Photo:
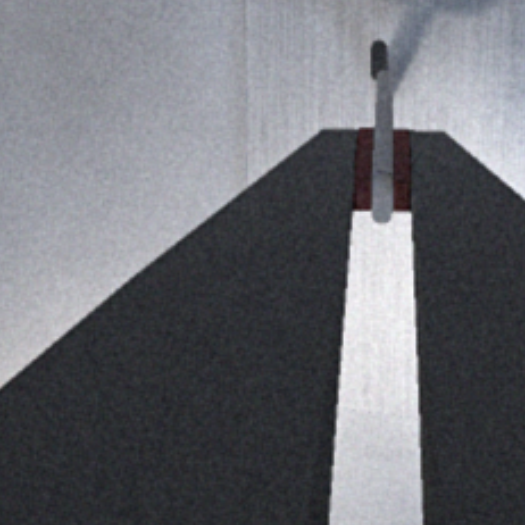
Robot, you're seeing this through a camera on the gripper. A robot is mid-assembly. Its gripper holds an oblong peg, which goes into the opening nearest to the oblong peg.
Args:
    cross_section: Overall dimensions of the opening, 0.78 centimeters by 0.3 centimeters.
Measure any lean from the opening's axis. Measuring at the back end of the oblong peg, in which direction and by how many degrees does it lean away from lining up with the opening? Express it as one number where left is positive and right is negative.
-11°
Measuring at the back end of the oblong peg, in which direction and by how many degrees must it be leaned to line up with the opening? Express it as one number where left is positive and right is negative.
+11°
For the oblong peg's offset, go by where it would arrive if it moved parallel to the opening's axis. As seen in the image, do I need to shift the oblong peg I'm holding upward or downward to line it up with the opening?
upward
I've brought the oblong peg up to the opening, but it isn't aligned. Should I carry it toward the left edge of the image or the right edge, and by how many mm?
The left edge, 1.5 mm
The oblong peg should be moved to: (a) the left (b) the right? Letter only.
a
